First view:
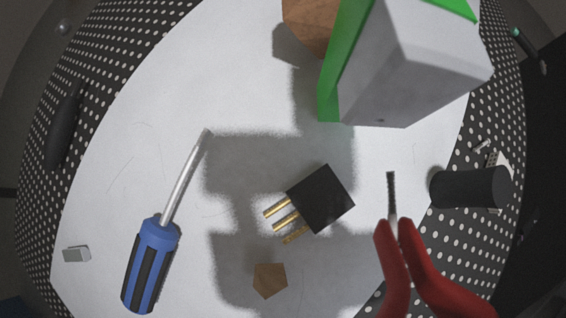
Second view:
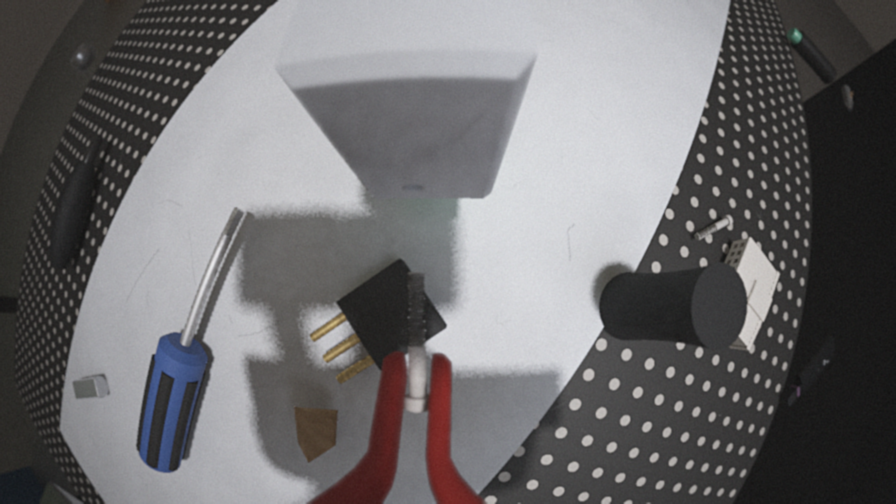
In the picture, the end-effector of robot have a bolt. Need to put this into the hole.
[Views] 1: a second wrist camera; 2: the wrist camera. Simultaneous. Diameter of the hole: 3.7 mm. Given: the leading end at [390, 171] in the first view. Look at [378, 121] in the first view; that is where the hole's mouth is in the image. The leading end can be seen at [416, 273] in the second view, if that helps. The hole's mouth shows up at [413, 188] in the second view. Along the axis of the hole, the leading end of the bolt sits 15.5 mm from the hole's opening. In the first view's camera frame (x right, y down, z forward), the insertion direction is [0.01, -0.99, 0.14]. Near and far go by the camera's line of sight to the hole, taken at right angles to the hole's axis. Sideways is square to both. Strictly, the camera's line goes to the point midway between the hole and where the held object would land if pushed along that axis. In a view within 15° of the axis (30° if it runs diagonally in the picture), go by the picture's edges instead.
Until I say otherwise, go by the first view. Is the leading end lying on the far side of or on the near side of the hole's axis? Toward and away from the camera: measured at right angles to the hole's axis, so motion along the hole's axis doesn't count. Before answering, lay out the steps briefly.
The first view: leading end at [390, 171], hole at [378, 121]
The second view: leading end at [416, 273], hole at [413, 188]
Let g be the gap along the axis, d the offset away from the first view's camera, and s the offset to the right in the first view
s ≈ 2.3 mm
In the first view it looks 14.2 mm out along the axis: 0.95 g + 0.3 d - 0.01 s = 14.2
In the second view it looks 0.9 mm across the axis (right is positive): 0.56 d + 0.83 s = 0.9
Solving: g = 15.5 mm, d = -1.8 mm
Answer: Near side

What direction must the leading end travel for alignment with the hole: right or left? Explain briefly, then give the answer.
Leading end at [390, 171], hole at [378, 121]
Gap along the axis ≈ 15.5 mm
Pushed straight in, it lands at [386, 118]
Its miss has a component of 7.5 px right
Scale that way ≈ 3.23 px/mm
Offset = 7.5 / 3.23 = 2.3 mm
Answer: Left

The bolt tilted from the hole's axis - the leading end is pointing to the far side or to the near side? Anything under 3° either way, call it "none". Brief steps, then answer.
If it were straight, the bolt would be seen about 86° from end-on
It's seen about 84° from end-on
Its back end leans 86 - 84 = 2° to the near side, so its leading end points to the far side
Answer: none
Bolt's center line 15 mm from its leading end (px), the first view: [392, 224]
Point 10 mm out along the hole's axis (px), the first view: [381, 153]
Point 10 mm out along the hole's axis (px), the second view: [411, 242]
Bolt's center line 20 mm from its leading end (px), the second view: [418, 393]
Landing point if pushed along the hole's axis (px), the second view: [419, 183]

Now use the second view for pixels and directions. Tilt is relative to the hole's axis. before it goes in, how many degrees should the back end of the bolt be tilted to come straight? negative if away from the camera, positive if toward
-3°

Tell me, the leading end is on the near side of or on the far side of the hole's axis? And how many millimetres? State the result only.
Near side, 2.7 mm

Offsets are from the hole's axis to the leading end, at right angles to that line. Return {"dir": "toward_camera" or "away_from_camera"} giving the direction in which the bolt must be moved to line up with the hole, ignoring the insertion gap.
{"dir": "away_from_camera"}
